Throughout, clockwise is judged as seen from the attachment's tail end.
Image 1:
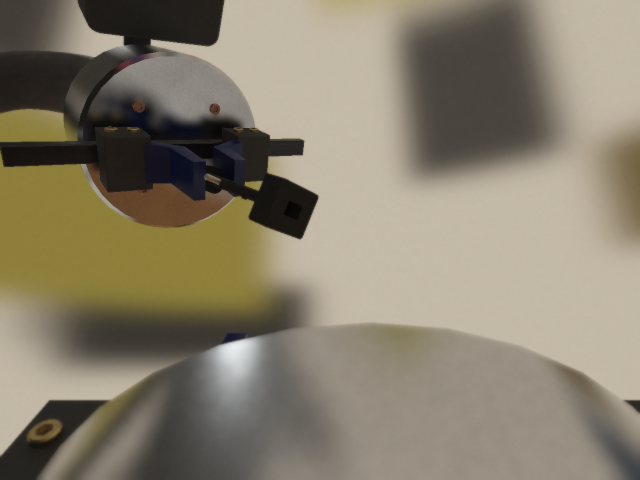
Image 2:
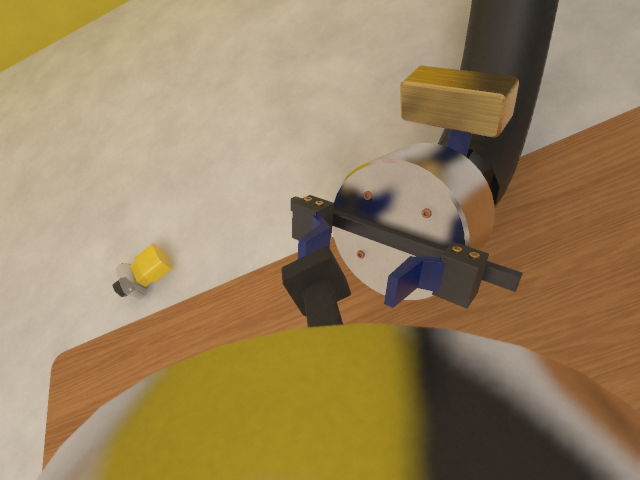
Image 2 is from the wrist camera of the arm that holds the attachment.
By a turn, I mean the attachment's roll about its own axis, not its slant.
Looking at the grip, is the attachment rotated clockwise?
No
